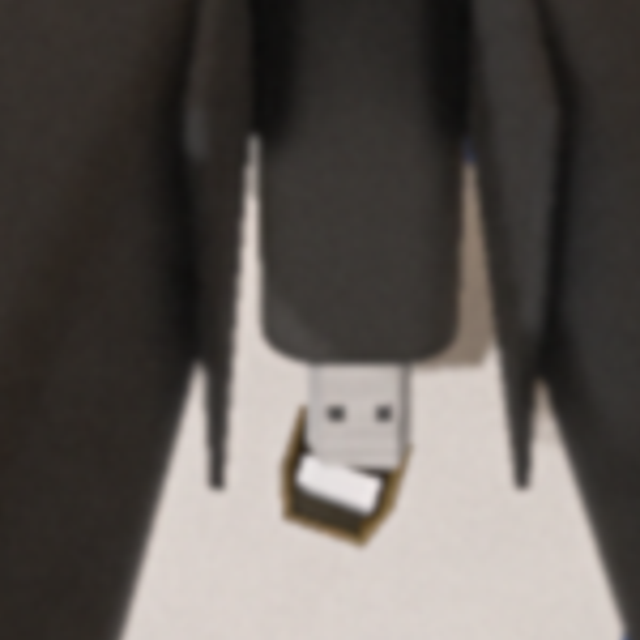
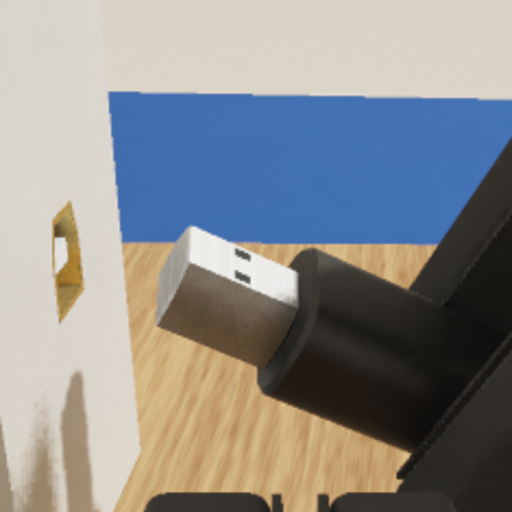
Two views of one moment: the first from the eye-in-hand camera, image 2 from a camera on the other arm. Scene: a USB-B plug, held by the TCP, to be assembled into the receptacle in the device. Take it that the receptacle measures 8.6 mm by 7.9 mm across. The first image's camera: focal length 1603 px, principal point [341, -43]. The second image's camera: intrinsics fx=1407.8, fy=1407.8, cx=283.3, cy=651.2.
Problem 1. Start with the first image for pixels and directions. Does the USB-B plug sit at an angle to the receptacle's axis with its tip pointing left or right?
right
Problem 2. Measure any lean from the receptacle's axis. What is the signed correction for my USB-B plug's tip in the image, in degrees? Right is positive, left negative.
-6°
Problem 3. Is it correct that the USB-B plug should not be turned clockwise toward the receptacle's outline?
No
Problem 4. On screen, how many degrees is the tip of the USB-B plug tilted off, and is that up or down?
32°, down
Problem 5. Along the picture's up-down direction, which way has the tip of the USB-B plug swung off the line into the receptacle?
Downward
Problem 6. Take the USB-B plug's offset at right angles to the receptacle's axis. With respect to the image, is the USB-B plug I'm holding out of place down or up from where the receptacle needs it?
up
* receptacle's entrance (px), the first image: [340, 478]
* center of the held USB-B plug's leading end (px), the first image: [359, 435]
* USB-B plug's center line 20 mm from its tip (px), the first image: [359, 226]
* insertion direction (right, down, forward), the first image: [-0.11, 0.50, 0.86]
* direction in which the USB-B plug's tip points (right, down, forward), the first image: [0.00, 0.88, 0.47]
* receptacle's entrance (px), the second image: [66, 258]
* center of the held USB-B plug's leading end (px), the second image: [171, 271]
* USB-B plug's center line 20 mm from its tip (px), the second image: [353, 348]
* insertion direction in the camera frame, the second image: [-0.99, -0.04, 0.11]
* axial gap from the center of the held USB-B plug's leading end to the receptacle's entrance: 10 mm
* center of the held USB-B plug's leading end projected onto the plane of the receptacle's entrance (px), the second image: [68, 270]
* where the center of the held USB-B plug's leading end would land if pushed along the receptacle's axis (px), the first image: [344, 465]
